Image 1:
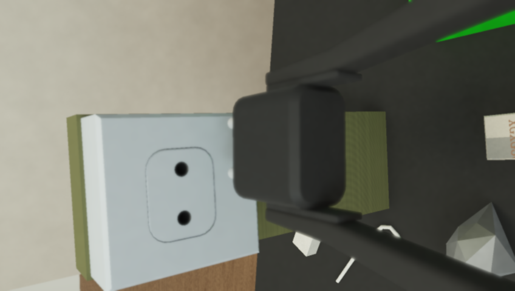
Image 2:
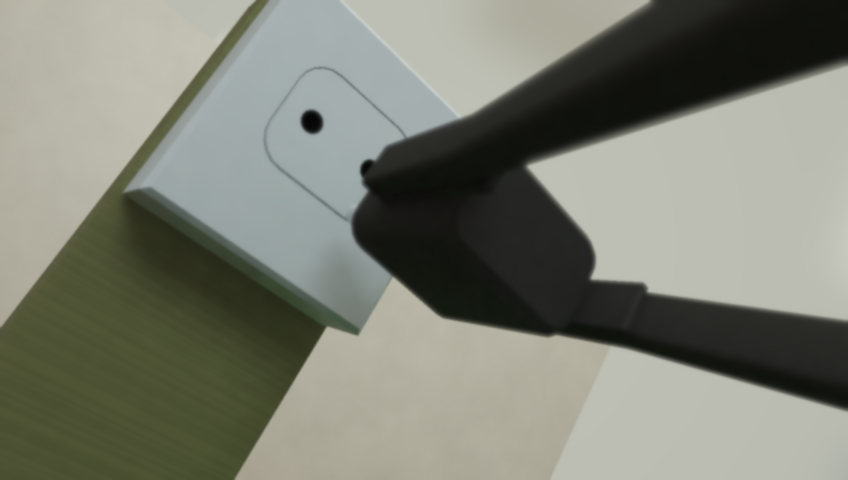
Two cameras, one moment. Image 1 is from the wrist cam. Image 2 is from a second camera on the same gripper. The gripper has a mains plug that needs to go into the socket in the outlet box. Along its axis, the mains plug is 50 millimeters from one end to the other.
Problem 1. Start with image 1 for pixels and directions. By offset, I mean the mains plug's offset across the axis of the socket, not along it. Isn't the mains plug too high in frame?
Yes
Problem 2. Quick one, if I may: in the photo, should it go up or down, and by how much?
Down, 19.3 mm
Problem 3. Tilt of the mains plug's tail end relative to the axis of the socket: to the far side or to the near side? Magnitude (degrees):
1 deg to the near side
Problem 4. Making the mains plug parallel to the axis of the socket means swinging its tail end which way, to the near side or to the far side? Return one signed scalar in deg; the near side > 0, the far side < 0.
-1
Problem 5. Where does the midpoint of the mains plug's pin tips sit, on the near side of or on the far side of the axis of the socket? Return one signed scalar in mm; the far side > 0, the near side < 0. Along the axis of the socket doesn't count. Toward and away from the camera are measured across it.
12.8
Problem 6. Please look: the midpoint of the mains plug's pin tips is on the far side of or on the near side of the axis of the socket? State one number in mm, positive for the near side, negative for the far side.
-12.8
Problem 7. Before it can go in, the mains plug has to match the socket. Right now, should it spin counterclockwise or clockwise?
counterclockwise
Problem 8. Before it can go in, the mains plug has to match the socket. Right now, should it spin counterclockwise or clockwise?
counterclockwise
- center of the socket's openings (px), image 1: (182, 193)
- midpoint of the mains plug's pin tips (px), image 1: (232, 148)
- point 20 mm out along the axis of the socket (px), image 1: (207, 199)
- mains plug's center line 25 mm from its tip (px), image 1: (270, 147)
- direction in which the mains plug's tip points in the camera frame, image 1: [-0.56, 0.01, 0.83]
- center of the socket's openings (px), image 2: (342, 147)
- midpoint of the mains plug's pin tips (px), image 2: (382, 240)
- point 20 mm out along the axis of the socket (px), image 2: (382, 137)
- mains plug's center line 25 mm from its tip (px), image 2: (445, 241)
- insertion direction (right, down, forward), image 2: [-0.54, -0.02, 0.84]
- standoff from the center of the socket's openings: 11.9 mm
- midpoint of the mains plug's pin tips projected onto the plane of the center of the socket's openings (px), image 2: (358, 239)
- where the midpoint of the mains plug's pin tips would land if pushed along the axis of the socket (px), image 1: (216, 148)
